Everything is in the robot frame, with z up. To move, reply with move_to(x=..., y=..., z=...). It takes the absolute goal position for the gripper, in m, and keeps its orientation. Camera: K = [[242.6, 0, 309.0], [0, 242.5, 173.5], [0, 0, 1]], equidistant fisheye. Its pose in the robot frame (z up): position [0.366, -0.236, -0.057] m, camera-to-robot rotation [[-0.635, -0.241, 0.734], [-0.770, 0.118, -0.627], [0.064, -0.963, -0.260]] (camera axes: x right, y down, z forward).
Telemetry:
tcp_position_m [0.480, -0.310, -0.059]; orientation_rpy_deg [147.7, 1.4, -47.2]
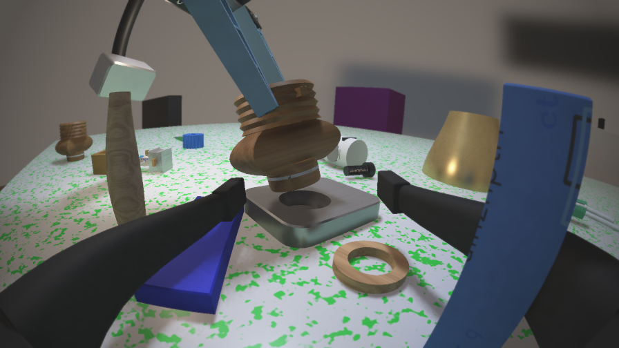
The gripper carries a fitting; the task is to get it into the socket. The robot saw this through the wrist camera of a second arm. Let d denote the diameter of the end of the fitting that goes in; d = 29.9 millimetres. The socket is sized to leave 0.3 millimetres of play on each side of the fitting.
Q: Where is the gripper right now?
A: [0.480, -0.310, -0.059]
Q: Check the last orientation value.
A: [147.7, 1.4, -47.2]
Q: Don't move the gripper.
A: move_to(x=0.480, y=-0.310, z=-0.059)
